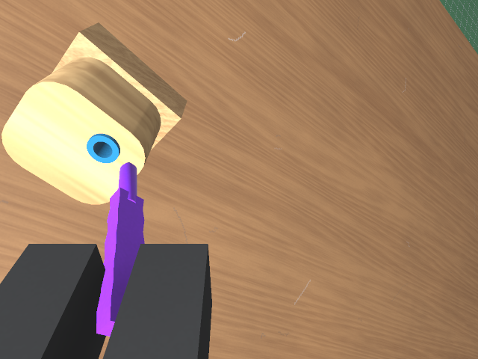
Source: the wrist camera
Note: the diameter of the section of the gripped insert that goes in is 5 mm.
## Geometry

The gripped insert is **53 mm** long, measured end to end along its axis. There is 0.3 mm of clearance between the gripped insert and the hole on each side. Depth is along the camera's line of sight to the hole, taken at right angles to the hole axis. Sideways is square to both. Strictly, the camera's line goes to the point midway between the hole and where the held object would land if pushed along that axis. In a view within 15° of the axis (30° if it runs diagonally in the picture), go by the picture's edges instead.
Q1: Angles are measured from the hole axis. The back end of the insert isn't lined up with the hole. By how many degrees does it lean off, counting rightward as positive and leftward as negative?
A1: +12°
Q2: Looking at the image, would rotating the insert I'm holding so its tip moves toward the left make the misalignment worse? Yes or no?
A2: Yes
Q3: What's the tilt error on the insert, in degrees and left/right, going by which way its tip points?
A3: 12° left
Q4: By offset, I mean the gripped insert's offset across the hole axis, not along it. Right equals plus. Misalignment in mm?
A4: 8.7 mm
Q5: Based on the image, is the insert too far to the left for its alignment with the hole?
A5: No
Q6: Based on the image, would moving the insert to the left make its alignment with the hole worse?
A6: No
